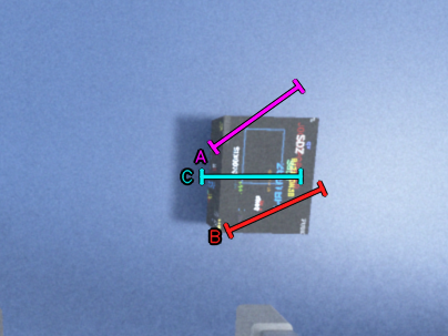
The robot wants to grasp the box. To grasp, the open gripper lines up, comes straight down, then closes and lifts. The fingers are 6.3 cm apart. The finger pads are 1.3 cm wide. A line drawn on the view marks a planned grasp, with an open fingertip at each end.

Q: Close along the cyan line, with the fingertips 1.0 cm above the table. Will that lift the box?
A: Yes
